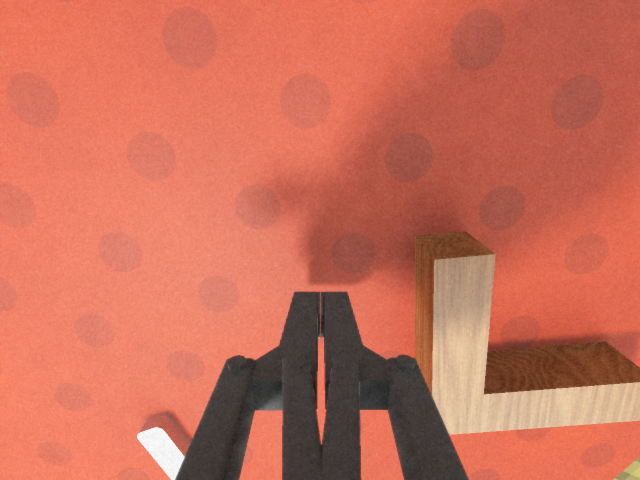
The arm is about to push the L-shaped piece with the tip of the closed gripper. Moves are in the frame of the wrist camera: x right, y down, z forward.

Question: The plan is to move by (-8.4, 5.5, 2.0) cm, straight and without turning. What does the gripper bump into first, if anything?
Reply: Nothing

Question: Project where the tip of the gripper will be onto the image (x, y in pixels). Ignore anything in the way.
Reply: (127, 420)
